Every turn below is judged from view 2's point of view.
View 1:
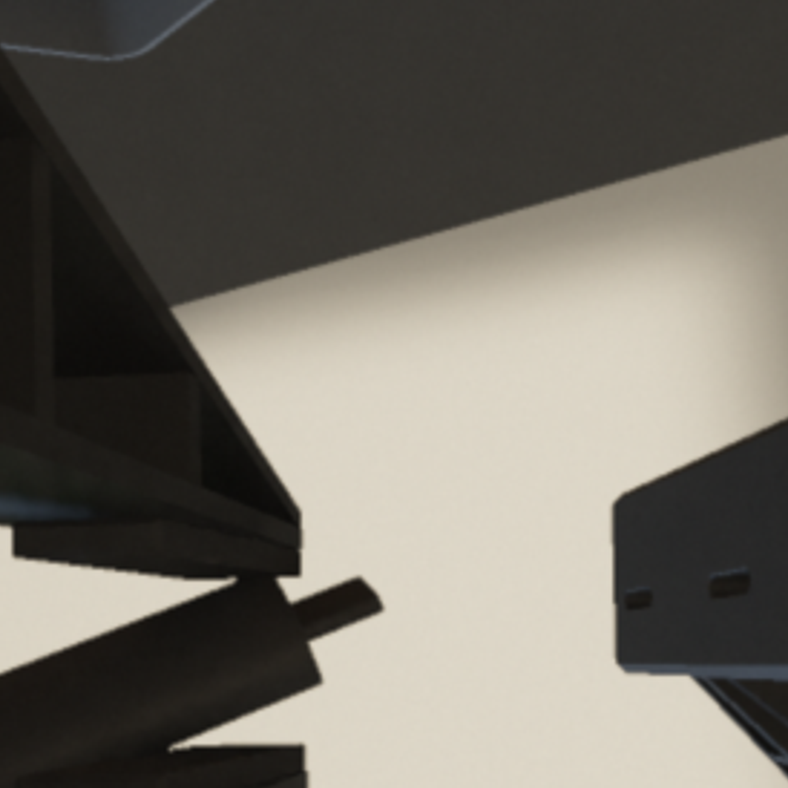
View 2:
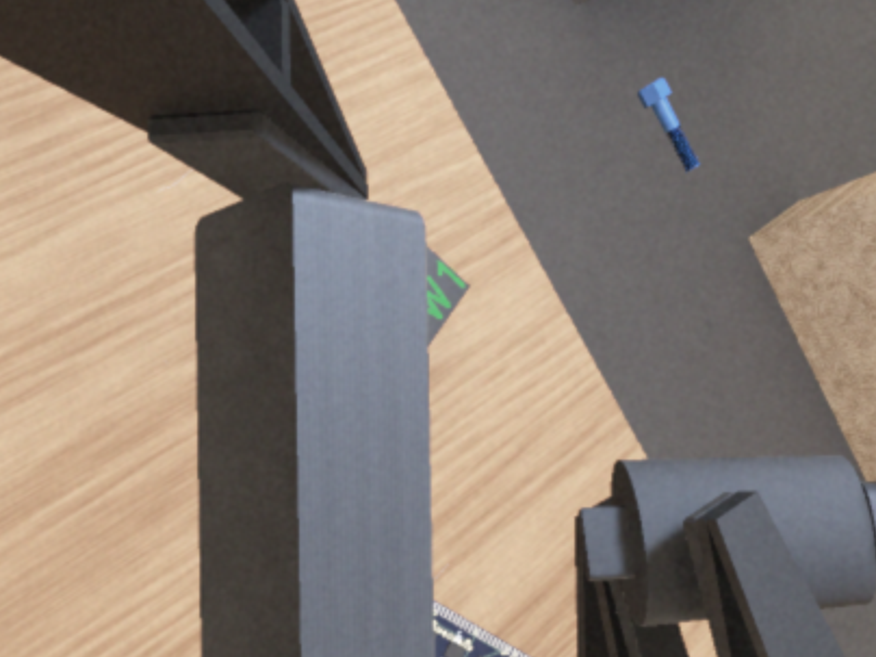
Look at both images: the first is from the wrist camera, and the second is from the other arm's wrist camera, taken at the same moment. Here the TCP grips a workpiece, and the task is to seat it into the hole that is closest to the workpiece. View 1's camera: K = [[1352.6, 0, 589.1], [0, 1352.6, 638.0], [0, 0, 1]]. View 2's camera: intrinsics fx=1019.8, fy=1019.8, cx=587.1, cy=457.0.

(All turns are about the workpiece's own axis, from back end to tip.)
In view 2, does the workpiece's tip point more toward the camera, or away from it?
Toward

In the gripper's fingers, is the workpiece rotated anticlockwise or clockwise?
Anticlockwise
